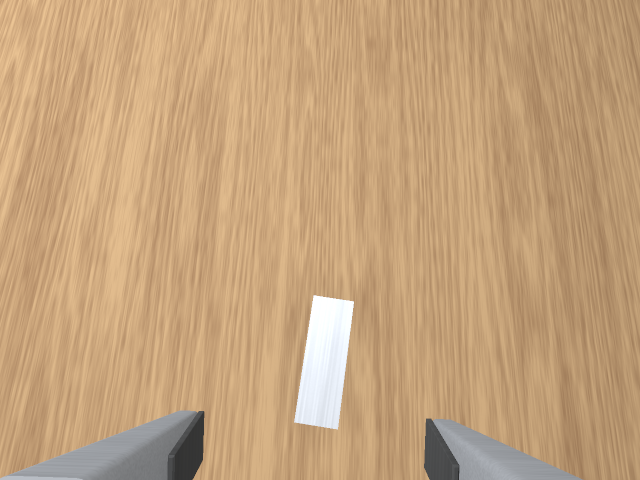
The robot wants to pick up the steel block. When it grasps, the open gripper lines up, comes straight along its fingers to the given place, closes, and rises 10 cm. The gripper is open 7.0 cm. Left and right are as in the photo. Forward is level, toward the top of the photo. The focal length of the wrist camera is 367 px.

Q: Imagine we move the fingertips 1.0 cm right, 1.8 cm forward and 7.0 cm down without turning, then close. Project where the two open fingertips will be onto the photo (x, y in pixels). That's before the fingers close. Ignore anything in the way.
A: (266, 360) and (402, 364)

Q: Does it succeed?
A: Yes.

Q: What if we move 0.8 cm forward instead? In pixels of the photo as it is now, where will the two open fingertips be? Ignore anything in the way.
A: (205, 409) and (422, 416)

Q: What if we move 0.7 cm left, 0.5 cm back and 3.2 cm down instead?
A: (209, 427) and (385, 433)
